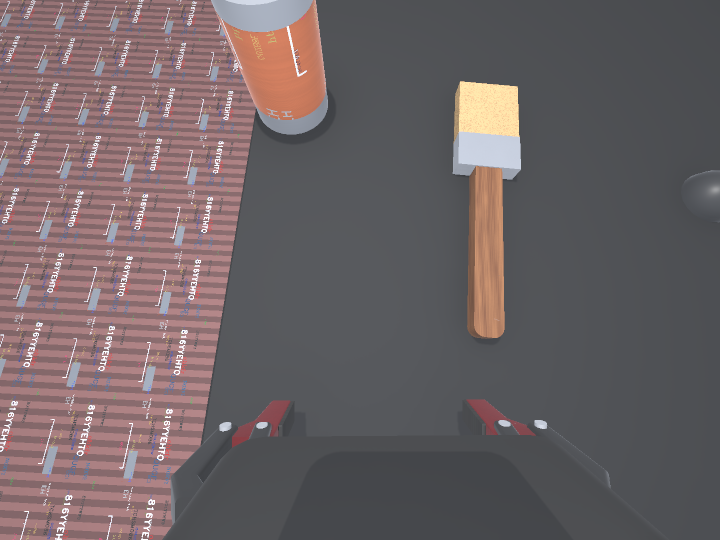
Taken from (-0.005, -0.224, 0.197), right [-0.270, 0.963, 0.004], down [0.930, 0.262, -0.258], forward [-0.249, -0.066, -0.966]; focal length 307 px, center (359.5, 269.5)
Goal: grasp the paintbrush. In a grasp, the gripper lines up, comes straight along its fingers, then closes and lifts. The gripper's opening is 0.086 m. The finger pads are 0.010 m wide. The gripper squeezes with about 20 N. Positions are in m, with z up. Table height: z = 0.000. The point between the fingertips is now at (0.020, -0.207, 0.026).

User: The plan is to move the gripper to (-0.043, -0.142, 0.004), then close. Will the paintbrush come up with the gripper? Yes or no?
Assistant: Yes

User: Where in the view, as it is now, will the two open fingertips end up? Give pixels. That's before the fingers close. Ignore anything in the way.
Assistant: (433, 328) and (571, 327)

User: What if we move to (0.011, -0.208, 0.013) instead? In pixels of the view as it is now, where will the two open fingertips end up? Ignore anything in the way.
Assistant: (302, 388) and (455, 387)

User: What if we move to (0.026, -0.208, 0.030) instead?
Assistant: (286, 423) and (459, 422)

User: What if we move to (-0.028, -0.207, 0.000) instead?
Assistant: (327, 323) and (463, 322)
